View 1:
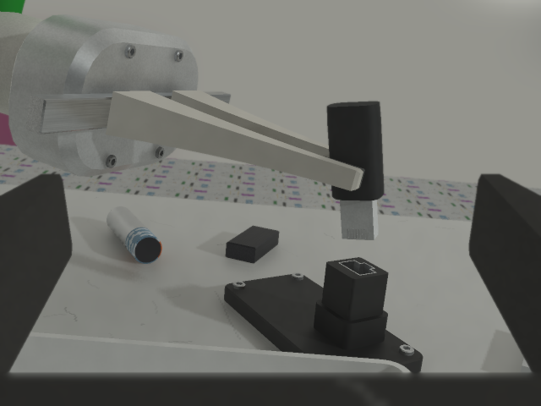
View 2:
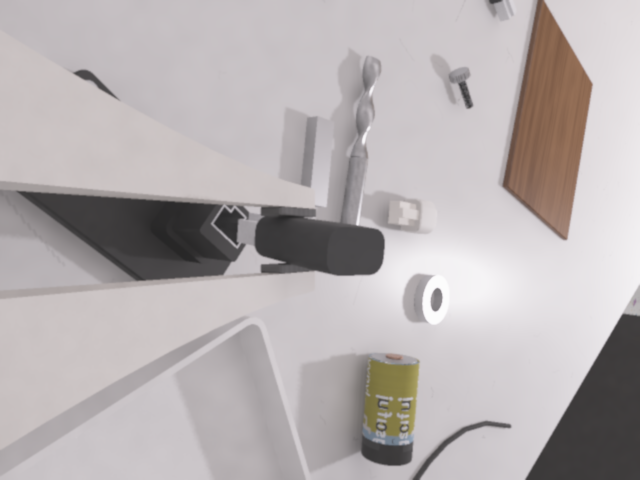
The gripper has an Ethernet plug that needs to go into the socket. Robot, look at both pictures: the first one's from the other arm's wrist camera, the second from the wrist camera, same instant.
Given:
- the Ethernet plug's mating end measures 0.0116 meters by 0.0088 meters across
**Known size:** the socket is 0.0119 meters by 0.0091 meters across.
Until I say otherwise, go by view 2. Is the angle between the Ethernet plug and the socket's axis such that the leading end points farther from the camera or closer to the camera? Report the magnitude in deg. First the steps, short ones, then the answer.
If it were straight, the Ethernet plug would be seen about 39° from end-on
It's seen about 30° from end-on
Its rear end leans 39 - 30 = 9° closer to the camera, so its leading end points farther from the camera
Final answer: 9° farther
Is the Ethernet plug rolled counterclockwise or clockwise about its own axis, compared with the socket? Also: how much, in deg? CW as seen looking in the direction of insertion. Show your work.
Across its leading end, its midline runs from x=253, y=245 to x=255, y=216
Matched to the socket, that would run from x=246, y=242 to x=263, y=219
So it's rolled about 37° counterclockwise
Final answer: 37° counterclockwise
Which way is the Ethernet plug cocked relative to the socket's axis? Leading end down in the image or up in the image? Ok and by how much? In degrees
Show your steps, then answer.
Leading end at x=254, y=231
30 mm back along its center line: x=313, y=242
If it were straight, that would be at x=327, y=235
The difference has a component of 7.7 px down in the image
At about 3.87 px/mm, that's 7.7 / 3.87 = 2.0 mm
Its rear end leans asin(2.0 / 30) = 4° that way, so its leading end points up in the image
Final answer: 4° up
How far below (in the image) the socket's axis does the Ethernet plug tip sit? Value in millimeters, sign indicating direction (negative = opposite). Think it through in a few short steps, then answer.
Leading end at x=254, y=231, socket at x=230, y=226
Gap along the axis ≈ 12.1 mm
Pushed straight in, it lands at x=230, y=229
Its miss has a component of 2.9 px down in the image
Scale that way ≈ 3.16 px/mm
Offset = 2.9 / 3.16 = 0.9 mm
Final answer: 0.9
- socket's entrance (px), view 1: x=357, y=267
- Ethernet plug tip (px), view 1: x=360, y=236
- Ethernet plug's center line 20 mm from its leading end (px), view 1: x=357, y=182
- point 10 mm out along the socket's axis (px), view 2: x=250, y=227
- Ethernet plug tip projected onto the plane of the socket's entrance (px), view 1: x=356, y=268
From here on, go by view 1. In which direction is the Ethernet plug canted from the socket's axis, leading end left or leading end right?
right
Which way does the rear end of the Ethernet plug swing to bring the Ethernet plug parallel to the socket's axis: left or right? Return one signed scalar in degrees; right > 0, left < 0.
10
